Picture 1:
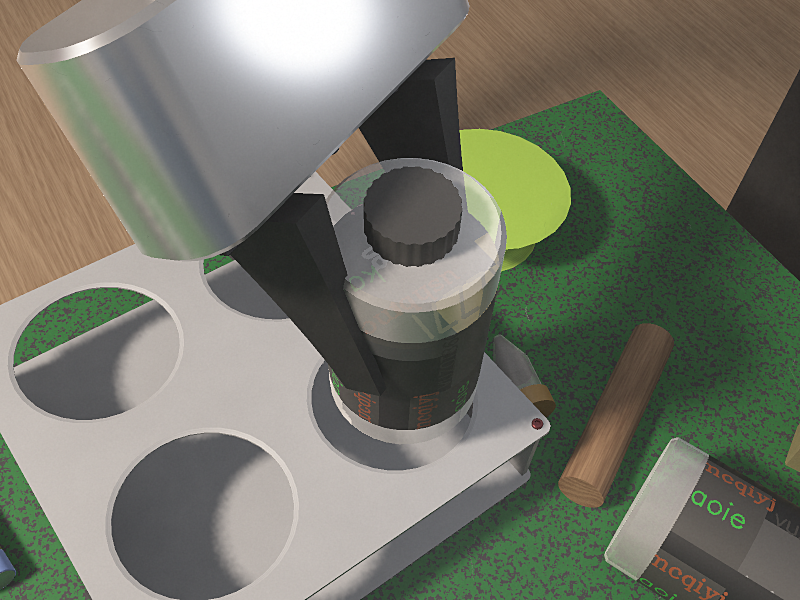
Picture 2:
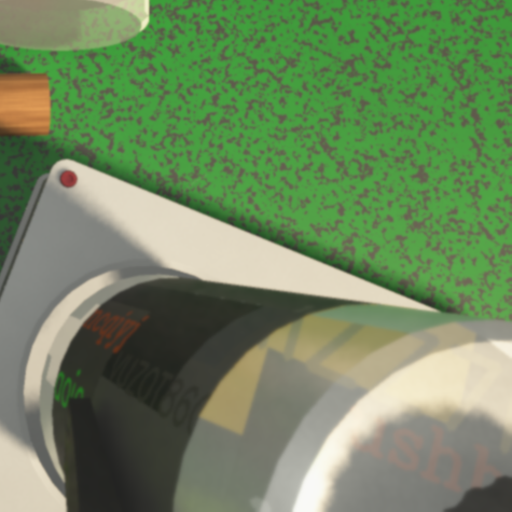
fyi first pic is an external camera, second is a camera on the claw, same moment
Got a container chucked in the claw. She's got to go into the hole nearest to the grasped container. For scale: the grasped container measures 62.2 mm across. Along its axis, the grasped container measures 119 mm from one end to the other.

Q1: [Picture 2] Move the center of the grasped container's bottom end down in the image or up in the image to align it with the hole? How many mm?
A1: 2.8 mm down
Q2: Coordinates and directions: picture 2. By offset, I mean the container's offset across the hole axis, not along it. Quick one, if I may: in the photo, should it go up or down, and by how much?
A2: Down, 2.8 mm
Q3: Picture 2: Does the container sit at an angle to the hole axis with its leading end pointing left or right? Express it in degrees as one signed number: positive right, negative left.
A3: -6
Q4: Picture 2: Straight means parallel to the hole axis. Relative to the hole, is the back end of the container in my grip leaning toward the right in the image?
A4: Yes
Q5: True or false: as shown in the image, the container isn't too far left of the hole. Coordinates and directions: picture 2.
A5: False
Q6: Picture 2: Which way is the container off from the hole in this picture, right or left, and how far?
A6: Left, 2.3 mm
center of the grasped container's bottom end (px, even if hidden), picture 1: [403, 377]
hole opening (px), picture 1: [392, 395]
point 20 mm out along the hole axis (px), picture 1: [395, 370]
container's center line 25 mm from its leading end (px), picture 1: [405, 349]
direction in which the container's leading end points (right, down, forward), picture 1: [-0.02, 0.53, 0.85]
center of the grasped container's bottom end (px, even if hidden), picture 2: [158, 400]
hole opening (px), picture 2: [153, 399]
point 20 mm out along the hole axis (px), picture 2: [174, 418]
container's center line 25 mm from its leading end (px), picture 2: [201, 426]
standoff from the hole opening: 14.0 mm
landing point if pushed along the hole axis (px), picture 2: [144, 388]
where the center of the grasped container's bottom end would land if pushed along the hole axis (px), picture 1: [401, 395]
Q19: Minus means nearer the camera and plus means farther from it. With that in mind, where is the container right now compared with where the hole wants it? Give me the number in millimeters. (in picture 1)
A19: +1.0 mm
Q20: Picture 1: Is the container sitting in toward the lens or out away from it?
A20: out
